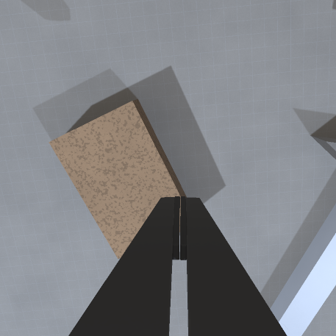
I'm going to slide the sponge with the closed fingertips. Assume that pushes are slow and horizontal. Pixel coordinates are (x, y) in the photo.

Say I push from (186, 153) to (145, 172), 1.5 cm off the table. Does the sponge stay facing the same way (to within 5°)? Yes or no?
Yes

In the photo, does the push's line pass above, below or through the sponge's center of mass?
Through it

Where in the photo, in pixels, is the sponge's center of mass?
(127, 179)

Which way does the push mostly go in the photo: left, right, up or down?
left
